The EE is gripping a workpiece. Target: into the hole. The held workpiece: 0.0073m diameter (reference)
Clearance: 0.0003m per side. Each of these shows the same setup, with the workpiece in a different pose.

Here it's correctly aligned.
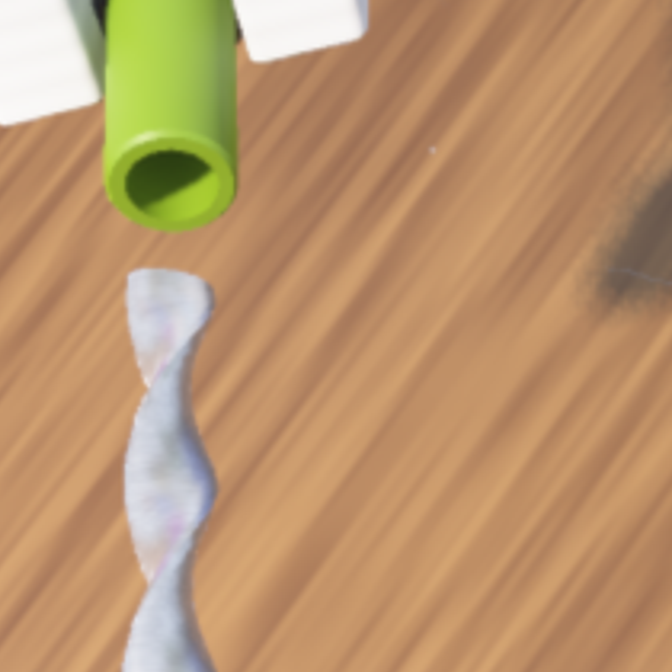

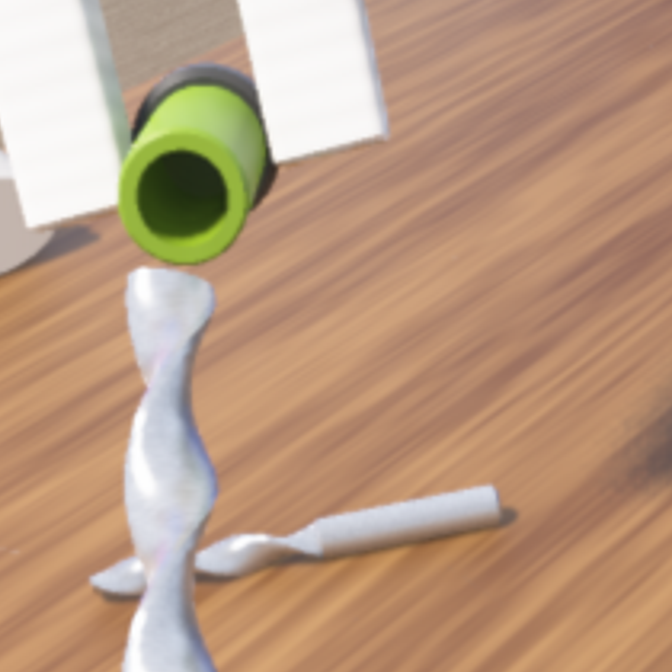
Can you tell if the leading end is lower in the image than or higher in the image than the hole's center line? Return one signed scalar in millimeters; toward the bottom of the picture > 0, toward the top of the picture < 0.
5

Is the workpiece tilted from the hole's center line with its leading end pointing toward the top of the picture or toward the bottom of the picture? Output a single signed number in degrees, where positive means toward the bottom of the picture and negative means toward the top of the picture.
-33

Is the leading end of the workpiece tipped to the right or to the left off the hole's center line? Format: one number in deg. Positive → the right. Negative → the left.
-5
